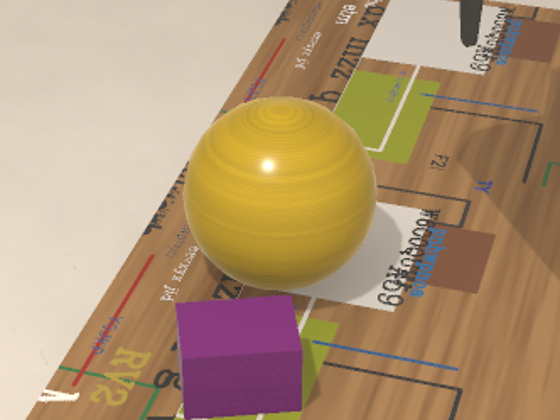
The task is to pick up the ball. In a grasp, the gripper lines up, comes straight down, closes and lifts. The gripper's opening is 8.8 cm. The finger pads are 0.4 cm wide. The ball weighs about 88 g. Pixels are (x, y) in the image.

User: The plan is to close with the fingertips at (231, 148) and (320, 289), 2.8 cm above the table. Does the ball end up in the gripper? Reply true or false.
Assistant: true
